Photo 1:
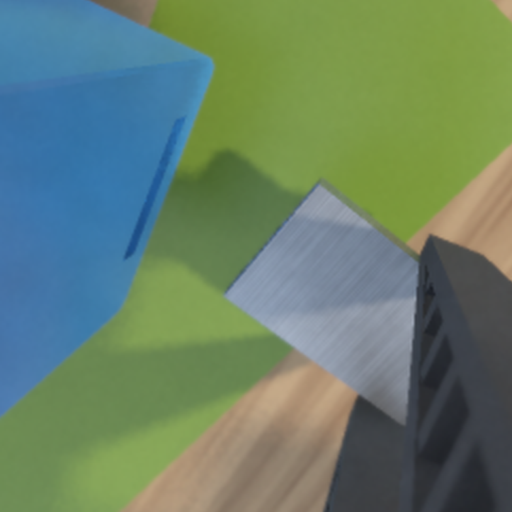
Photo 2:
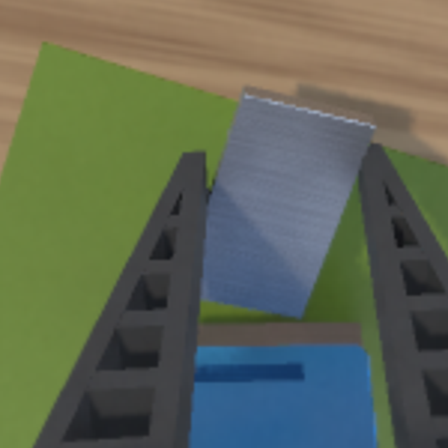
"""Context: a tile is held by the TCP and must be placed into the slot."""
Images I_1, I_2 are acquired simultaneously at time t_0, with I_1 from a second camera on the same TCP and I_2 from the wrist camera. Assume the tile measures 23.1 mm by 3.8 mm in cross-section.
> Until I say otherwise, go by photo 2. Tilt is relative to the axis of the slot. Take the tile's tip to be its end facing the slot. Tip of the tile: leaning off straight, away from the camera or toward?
Toward

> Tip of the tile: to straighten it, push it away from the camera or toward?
Away

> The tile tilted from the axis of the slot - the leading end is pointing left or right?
left

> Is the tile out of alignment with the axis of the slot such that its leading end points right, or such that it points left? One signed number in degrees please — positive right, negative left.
-16

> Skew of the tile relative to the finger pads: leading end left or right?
left

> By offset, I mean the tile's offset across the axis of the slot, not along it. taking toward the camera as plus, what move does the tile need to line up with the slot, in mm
+1.0 mm

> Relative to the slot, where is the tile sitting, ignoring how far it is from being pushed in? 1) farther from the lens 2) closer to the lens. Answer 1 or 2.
1

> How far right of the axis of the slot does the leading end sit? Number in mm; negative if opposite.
-0.5

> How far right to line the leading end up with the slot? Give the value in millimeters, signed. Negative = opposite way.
0.5
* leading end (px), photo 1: [271, 236]
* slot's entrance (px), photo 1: [154, 189]
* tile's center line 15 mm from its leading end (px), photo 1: [349, 295]
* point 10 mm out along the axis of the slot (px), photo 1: [217, 218]
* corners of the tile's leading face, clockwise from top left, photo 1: [321, 176], [318, 183], [222, 295], [229, 284]
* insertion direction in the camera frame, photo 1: [-0.90, -0.42, -0.07]
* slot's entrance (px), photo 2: [243, 372]
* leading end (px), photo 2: [240, 300]
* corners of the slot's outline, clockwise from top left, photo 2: [183, 365], [303, 363], [304, 380], [181, 382]
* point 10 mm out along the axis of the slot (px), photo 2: [243, 336]
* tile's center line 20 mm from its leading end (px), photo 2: [271, 214]
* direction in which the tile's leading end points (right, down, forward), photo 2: [-0.32, 0.87, 0.38]
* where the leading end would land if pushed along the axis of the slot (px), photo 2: [240, 368]
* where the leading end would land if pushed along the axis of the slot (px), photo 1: [158, 184]
